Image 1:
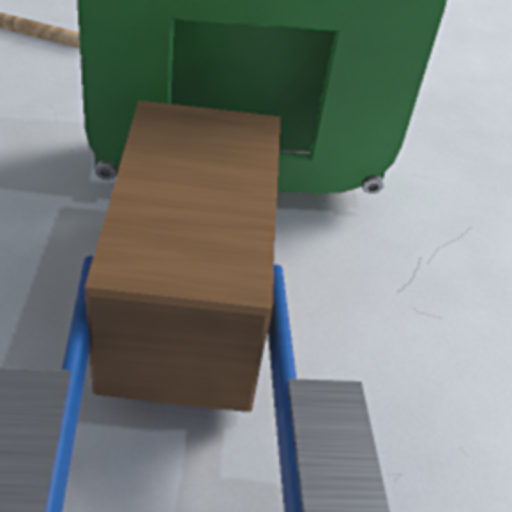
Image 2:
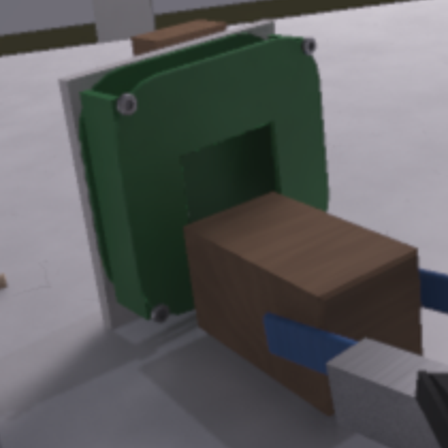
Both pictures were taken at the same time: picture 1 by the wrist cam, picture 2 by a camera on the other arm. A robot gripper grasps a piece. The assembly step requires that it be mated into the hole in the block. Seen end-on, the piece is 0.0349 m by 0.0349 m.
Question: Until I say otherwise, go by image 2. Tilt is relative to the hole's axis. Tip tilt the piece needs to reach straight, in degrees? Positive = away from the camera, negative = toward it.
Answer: -4°
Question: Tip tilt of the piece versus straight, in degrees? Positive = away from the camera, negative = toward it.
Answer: +4°
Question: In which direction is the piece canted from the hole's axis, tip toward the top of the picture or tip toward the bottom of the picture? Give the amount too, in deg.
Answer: 3° up
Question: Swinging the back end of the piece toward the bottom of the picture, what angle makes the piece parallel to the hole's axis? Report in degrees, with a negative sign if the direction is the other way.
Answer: -3
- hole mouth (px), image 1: (247, 95)
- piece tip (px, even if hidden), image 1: (205, 161)
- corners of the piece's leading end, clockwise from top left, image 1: (143, 102), (275, 117), (260, 213), (142, 200)
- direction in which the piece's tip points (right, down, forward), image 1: [0.08, -0.67, 0.73]
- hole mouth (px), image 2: (236, 195)
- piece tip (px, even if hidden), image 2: (234, 257)
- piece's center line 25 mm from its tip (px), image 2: (283, 283)
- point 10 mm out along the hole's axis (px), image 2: (256, 202)
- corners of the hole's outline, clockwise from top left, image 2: (182, 158), (272, 123), (283, 228), (197, 269)
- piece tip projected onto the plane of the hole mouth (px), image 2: (219, 251)
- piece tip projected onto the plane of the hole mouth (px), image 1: (205, 144)
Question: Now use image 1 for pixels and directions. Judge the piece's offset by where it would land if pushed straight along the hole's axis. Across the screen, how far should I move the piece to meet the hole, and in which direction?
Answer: 11.2 mm to the right
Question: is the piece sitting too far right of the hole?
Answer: no
